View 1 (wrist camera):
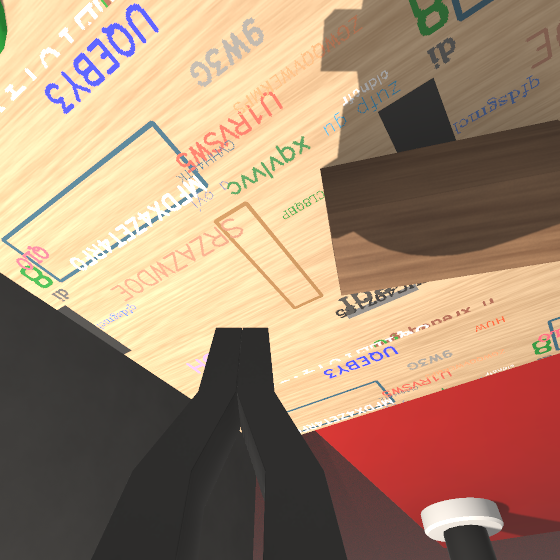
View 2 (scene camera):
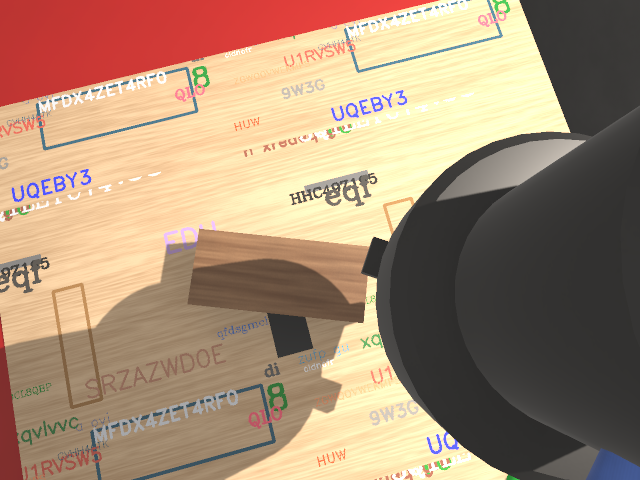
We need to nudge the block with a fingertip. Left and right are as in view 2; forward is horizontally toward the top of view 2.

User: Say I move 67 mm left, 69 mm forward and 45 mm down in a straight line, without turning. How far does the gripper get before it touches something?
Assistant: All the way
